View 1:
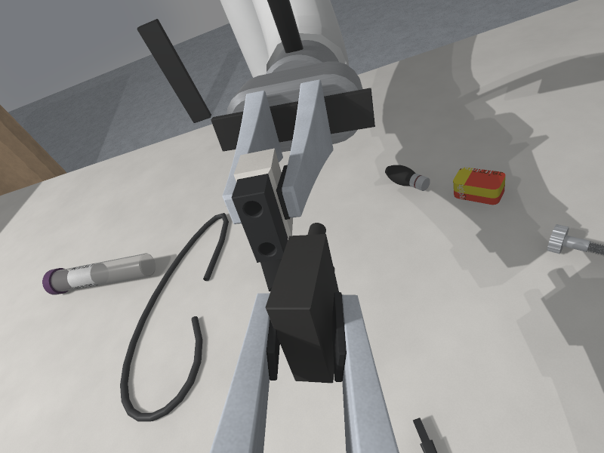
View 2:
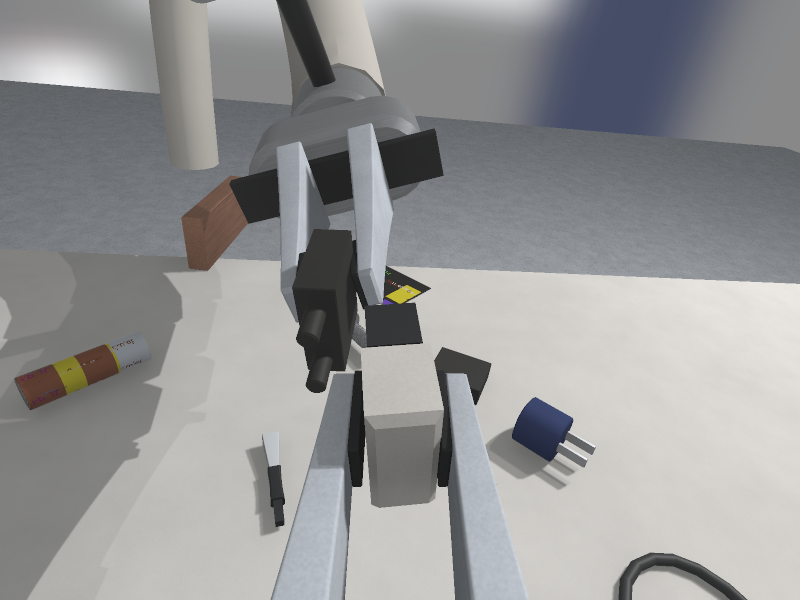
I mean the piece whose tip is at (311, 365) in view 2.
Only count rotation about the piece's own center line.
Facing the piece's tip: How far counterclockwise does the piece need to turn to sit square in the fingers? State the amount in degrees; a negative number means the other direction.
13

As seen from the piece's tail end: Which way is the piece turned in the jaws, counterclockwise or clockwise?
counterclockwise

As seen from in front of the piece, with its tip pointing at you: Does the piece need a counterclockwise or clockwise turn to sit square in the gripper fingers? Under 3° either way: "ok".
counterclockwise
